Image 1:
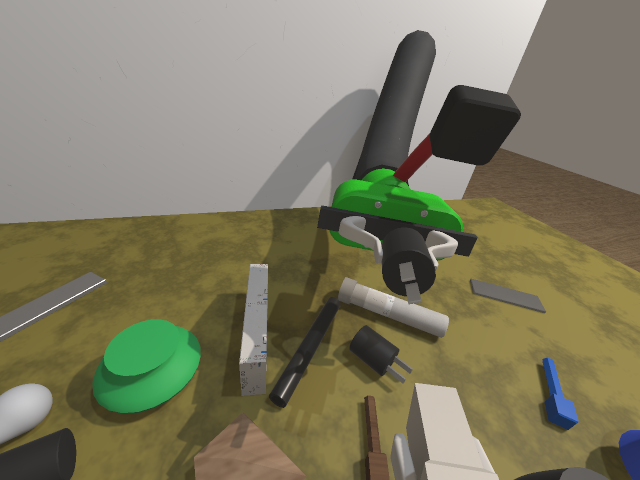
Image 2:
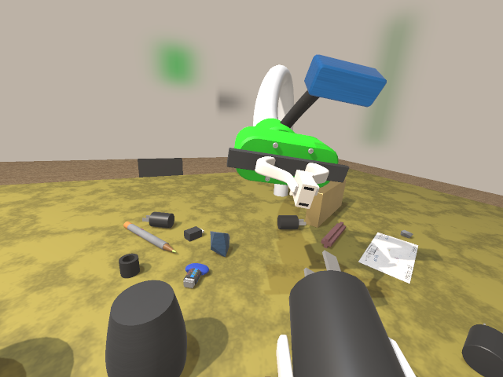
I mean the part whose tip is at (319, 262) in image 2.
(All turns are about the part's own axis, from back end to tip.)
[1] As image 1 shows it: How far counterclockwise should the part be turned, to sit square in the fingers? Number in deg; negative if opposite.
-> -30
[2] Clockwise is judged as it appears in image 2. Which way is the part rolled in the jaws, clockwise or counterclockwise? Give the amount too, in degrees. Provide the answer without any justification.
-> 30° clockwise
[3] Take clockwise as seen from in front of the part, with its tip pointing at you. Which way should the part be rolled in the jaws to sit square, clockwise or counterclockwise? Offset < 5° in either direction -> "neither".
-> Clockwise
